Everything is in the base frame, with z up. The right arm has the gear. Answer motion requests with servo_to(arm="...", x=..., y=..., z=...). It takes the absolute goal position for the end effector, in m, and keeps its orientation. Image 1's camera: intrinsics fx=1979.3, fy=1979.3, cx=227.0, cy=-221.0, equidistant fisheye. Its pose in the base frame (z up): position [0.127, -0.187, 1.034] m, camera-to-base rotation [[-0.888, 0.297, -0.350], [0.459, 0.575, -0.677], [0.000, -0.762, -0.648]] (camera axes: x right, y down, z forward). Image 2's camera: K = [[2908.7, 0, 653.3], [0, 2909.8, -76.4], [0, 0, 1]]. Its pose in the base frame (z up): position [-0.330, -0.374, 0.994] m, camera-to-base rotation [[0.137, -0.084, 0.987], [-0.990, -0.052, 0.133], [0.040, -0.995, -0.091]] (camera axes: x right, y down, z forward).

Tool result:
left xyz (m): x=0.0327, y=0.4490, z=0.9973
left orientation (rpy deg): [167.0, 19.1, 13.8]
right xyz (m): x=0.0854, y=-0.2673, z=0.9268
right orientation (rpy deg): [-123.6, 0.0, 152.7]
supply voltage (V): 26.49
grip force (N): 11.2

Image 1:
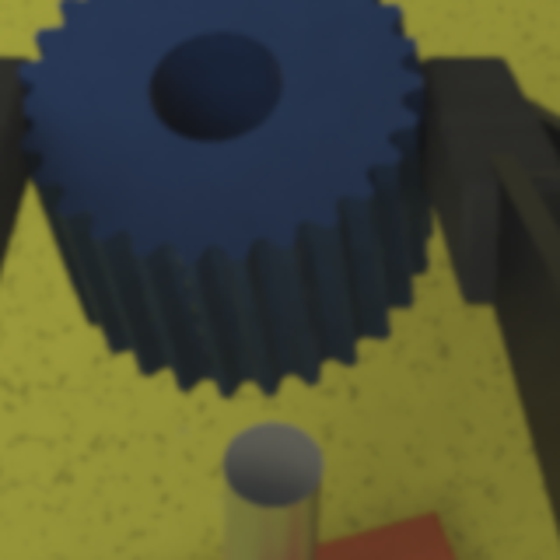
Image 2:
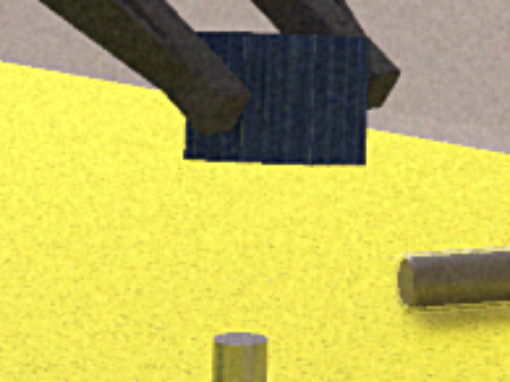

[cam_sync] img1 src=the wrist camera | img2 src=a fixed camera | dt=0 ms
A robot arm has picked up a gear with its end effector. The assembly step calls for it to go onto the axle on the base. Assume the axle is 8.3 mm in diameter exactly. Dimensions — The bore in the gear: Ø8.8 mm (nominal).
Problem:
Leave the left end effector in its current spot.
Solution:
servo_to(arm="left", x=0.0327, y=0.4490, z=0.9973)
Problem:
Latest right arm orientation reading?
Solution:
[-123.6, 0.0, 152.7]
